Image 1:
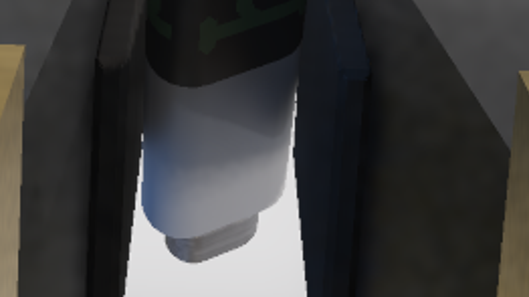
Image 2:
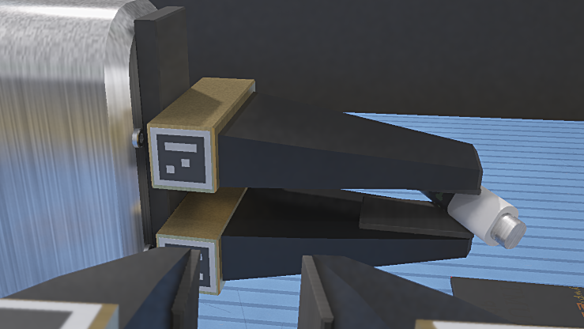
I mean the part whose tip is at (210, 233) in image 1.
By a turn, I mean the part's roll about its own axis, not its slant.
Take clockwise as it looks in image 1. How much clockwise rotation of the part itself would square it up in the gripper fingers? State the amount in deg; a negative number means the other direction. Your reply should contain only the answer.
27.6
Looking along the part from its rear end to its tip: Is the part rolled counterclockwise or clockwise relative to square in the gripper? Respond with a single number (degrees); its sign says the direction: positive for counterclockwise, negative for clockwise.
27.6
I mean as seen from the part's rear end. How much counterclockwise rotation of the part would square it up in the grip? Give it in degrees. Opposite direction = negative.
-27.6
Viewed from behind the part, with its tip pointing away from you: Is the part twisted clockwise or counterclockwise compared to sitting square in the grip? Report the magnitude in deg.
27.6° counterclockwise
